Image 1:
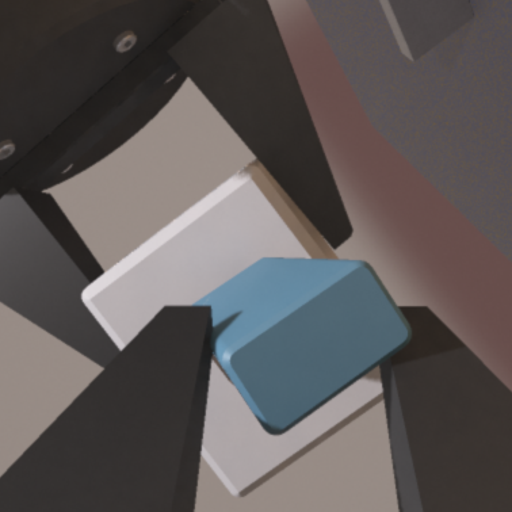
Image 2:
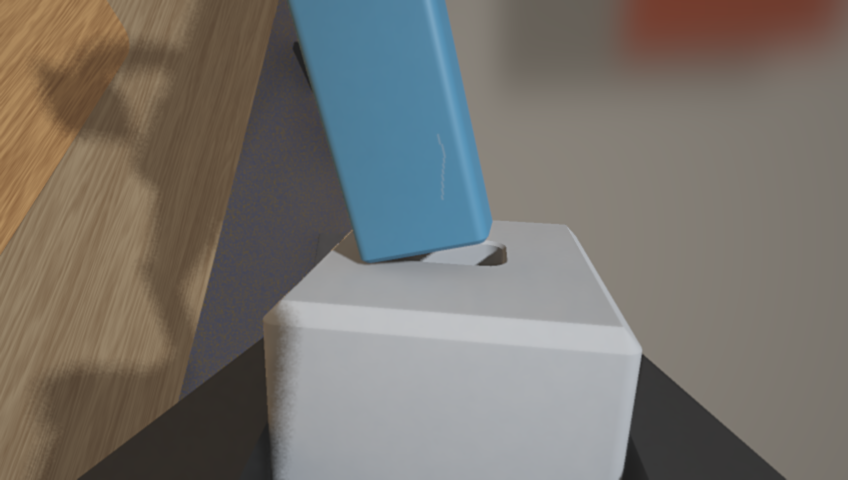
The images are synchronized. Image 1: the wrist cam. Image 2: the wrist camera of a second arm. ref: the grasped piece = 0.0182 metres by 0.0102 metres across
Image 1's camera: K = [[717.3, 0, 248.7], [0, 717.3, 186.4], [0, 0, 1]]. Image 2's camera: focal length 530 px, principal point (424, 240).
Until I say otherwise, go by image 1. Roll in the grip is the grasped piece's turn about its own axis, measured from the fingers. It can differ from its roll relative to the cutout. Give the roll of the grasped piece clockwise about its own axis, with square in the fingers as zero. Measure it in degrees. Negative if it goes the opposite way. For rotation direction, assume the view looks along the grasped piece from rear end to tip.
-33
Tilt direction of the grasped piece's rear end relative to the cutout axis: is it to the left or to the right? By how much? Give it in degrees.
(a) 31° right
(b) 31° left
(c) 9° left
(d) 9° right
d
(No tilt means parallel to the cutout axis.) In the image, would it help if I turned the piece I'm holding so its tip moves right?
Yes
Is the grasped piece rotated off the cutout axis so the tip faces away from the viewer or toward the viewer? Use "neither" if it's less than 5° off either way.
Away
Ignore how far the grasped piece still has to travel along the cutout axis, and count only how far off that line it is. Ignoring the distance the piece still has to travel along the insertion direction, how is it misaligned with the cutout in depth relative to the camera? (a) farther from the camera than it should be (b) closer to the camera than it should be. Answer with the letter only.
b
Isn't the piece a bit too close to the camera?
Yes
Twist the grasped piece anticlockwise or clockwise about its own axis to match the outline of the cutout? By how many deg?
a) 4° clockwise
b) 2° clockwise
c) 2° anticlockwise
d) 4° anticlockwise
d
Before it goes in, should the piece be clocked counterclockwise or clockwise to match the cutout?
counterclockwise
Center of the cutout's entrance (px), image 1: (264, 333)
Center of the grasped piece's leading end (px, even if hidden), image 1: (241, 304)
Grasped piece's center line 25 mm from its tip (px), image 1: (263, 316)
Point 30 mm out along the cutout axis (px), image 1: (256, 393)
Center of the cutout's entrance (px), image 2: (436, 249)
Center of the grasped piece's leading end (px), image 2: (428, 243)
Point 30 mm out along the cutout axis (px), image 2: (444, 46)
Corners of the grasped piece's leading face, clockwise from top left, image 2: (382, 244), (489, 224), (484, 243), (364, 264)
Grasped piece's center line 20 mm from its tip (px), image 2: (393, 103)
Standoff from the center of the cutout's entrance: 2.9 mm
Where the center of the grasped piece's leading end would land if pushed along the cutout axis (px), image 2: (428, 263)
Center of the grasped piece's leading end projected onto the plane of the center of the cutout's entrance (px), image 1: (242, 300)
